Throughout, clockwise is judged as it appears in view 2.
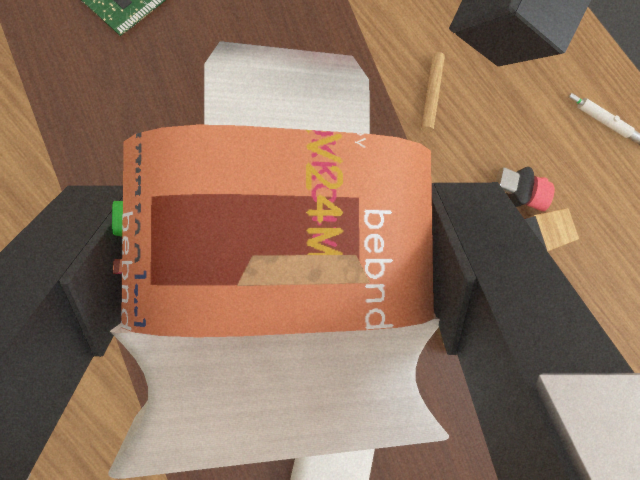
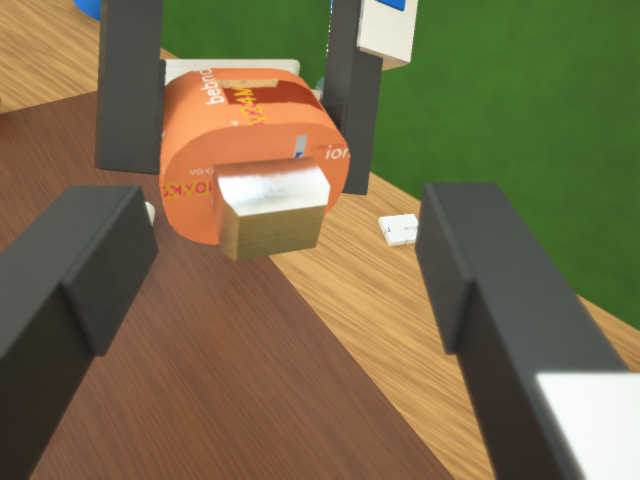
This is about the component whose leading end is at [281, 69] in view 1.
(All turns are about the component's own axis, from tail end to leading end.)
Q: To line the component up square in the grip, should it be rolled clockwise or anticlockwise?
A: Clockwise

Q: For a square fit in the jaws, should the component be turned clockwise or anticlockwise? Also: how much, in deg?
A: 14° clockwise
